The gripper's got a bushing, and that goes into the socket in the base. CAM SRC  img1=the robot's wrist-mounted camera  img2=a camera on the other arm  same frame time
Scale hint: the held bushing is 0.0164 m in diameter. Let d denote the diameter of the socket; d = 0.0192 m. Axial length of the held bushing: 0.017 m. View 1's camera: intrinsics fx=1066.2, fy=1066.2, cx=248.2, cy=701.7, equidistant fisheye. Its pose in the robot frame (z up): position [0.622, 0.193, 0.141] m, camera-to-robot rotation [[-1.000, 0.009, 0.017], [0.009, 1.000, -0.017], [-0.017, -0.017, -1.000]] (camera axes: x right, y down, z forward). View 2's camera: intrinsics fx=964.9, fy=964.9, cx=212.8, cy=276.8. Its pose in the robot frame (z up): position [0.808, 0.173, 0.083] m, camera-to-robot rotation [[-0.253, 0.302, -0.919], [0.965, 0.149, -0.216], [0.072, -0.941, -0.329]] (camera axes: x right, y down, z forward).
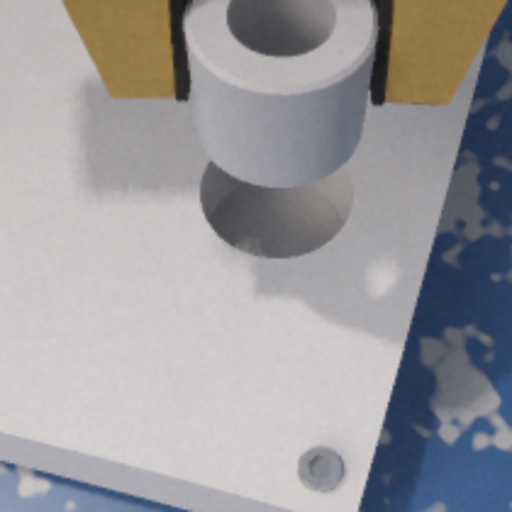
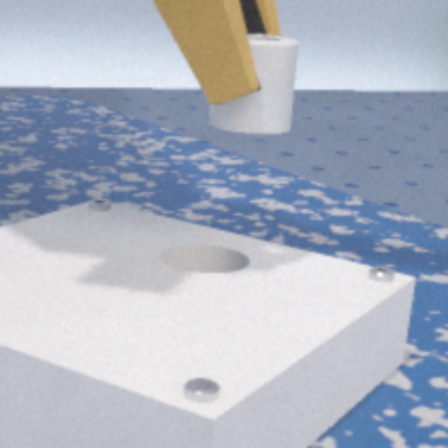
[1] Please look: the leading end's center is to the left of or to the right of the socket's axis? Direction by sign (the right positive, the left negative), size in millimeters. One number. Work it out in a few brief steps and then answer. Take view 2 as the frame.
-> Leading end at (249, 125), socket at (204, 258)
Gap along the axis ≈ 29.1 mm
Pushed straight in, it lands at (237, 263)
Its miss has a component of 33.2 px to the right
Scale that way ≈ 4.75 px/mm
Offset = 33.2 / 4.75 = 7.0 mm
Answer: +7.0
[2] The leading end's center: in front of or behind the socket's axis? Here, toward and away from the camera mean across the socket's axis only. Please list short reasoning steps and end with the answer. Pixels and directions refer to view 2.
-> View 2: leading end at (249, 125), socket at (204, 258)
View 1: leading end at (279, 118), socket at (276, 191)
Let g be the gap along the axis, d the offset away from view 2's camera, and s the offset to the right in view 2
s ≈ 7.0 mm
In view 2 it looks 27.1 mm out along the axis: 0.95 g + 0.31 d - 0.01 s = 27.1
In view 1 it looks 0.2 mm across the axis (right is positive): 0.97 d + 0.25 s = 0.2
Solving: g = 29.1 mm, d = -1.6 mm
Answer: In front
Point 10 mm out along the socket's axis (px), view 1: (277, 152)
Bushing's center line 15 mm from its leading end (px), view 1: (281, 29)
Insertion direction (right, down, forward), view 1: [0.02, 0.02, 1.00]
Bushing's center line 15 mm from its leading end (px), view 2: (255, 48)
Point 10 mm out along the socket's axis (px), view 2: (208, 212)
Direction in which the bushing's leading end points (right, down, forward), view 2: [-0.07, 0.94, 0.33]
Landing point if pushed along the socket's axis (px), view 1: (277, 241)
